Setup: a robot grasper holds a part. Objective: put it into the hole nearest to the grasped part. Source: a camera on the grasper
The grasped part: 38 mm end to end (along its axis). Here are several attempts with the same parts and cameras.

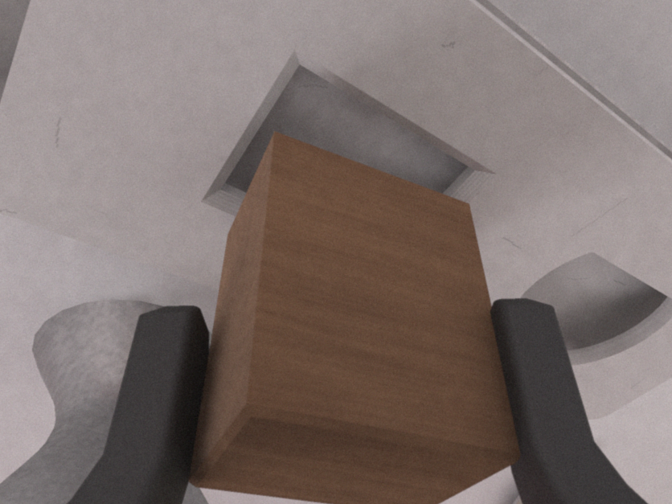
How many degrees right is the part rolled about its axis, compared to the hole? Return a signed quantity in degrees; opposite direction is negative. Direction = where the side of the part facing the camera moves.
-9

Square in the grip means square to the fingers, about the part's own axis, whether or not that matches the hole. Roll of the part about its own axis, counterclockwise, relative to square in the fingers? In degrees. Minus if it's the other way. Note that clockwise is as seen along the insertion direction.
-26
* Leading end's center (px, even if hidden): (345, 216)
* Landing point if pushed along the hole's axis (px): (343, 200)
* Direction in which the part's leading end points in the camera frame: [-0.03, -0.78, 0.62]
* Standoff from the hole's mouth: 3.6 mm

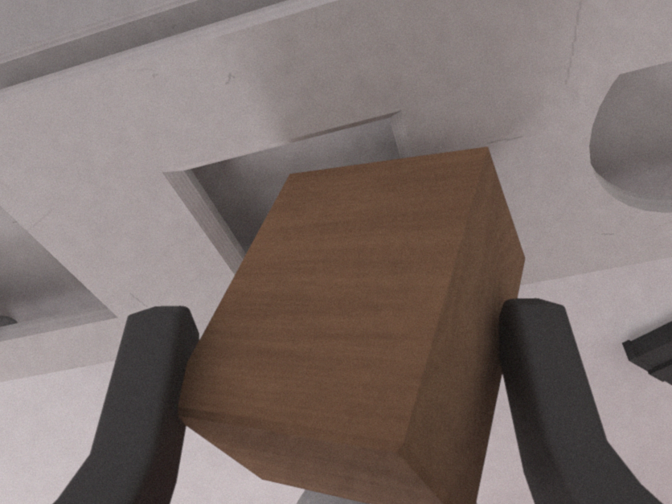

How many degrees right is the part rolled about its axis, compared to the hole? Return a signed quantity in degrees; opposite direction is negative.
-9

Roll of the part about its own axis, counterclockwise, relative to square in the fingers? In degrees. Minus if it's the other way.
26
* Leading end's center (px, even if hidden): (407, 212)
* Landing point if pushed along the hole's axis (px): (404, 186)
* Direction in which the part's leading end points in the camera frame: [0.31, -0.79, 0.53]
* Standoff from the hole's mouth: 5.4 mm

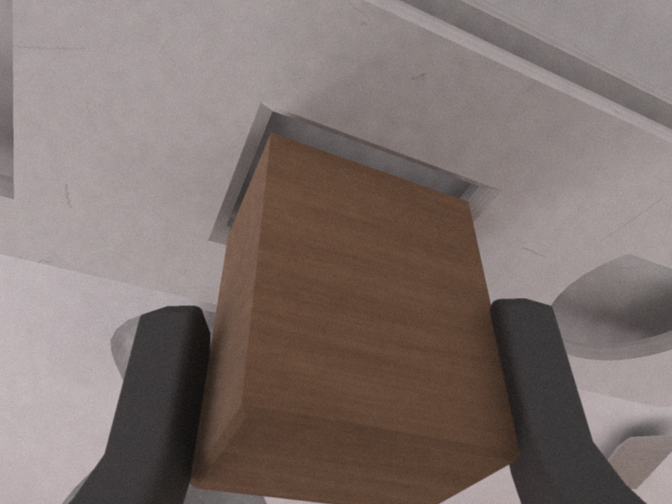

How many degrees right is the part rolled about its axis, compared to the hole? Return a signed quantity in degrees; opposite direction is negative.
0

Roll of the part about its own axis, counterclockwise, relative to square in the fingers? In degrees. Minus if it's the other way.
-25
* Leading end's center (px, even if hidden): (345, 216)
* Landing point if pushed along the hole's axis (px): (344, 215)
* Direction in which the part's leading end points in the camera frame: [-0.03, -0.78, 0.62]
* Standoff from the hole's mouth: 0.2 mm

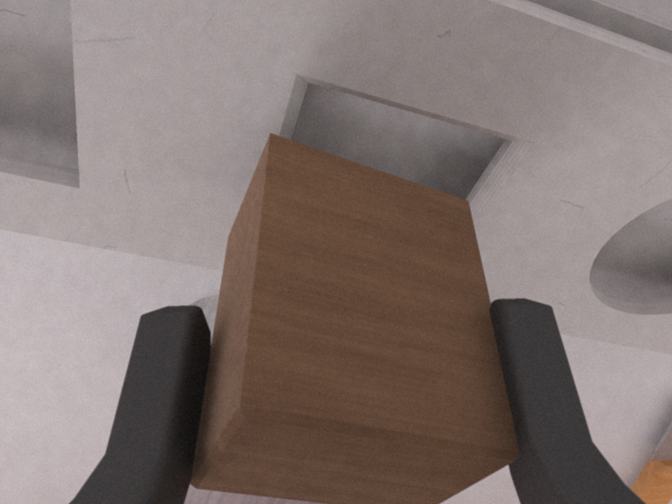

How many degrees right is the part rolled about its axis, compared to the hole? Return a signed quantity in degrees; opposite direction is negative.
6

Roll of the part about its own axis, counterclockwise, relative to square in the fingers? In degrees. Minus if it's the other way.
-25
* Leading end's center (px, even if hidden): (345, 216)
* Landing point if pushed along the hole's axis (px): (344, 185)
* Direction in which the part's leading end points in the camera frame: [-0.03, -0.78, 0.62]
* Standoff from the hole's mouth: 6.8 mm

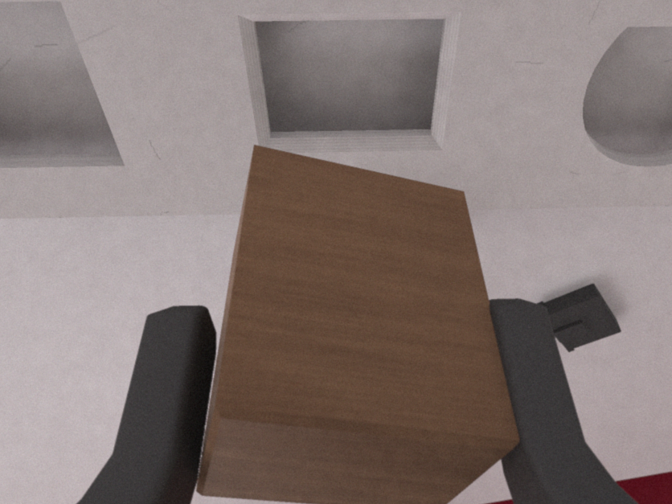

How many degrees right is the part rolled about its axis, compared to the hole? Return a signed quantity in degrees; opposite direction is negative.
17

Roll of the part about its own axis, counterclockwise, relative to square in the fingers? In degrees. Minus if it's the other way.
-17
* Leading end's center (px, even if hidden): (343, 219)
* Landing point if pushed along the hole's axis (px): (341, 108)
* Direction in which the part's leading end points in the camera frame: [-0.03, -0.76, 0.65]
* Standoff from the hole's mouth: 29.0 mm

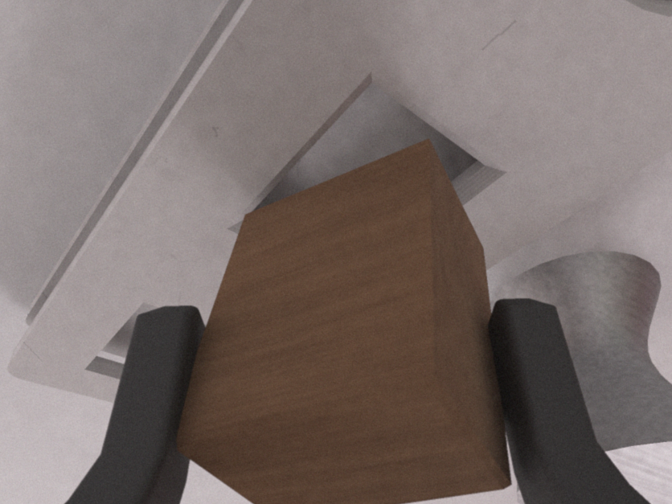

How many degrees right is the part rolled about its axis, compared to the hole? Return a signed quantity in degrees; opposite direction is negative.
22

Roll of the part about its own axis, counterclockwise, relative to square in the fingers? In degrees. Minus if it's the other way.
28
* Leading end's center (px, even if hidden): (365, 228)
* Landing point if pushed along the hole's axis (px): (363, 204)
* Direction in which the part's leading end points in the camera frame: [0.08, -0.71, 0.70]
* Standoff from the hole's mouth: 5.1 mm
